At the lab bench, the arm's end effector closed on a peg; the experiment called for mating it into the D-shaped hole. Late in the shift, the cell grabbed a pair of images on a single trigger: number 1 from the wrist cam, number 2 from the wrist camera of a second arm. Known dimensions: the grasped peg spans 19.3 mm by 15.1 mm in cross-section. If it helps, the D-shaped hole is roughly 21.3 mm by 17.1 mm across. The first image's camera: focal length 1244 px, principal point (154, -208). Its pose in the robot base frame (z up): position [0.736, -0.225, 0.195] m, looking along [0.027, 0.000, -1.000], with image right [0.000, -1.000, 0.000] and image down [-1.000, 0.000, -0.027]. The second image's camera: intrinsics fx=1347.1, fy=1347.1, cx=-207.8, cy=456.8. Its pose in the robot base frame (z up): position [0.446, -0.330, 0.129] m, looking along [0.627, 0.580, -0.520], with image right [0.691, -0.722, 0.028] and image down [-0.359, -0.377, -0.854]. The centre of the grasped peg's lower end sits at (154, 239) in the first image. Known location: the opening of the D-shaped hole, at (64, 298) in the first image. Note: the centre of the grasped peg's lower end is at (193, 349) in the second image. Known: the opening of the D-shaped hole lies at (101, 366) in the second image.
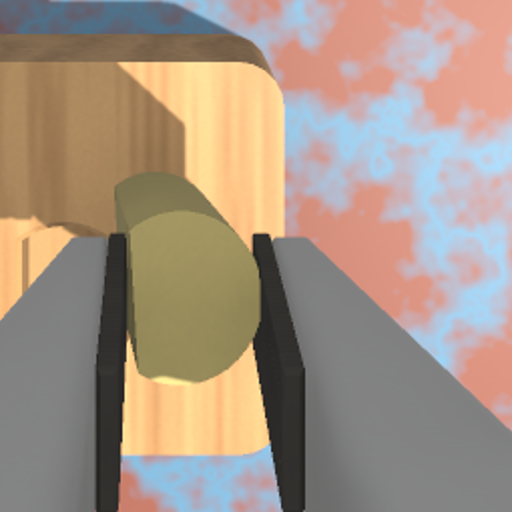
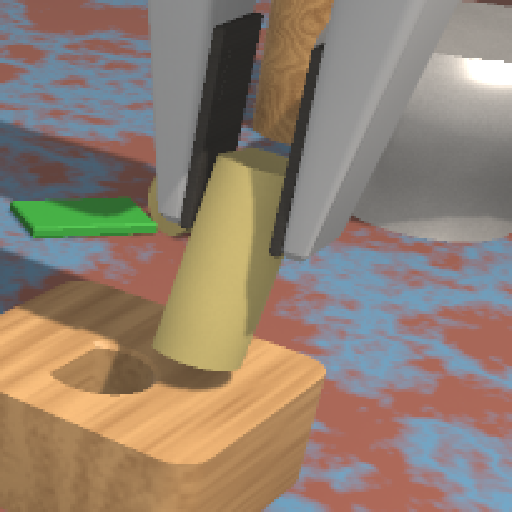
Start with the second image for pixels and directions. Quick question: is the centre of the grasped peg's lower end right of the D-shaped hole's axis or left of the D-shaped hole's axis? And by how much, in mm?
Right, 17 mm
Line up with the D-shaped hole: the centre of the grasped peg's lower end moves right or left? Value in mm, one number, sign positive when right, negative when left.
-17
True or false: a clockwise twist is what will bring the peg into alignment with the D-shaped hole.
True
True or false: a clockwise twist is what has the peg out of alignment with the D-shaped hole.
False
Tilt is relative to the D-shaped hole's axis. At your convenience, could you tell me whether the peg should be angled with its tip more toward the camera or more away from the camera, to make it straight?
Away
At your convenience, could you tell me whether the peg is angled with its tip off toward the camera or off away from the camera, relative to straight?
Toward
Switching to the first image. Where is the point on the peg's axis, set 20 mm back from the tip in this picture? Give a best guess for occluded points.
(166, 265)
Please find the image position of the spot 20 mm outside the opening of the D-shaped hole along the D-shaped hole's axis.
(53, 355)
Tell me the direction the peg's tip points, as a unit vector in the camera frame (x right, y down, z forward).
[-0.08, 0.18, 0.98]
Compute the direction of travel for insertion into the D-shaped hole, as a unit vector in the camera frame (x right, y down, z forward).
[0.00, 0.03, 1.00]
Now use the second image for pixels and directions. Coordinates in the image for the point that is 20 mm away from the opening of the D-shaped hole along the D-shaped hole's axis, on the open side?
(116, 274)
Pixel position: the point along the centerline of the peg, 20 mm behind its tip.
(228, 255)
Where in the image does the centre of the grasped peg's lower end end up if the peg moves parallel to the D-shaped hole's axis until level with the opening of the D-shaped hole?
(188, 373)
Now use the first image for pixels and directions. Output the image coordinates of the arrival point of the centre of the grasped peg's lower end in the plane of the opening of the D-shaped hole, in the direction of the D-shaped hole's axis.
(154, 228)
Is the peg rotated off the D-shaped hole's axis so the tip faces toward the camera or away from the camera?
Away
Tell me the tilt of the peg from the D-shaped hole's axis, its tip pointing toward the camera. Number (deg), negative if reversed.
-9
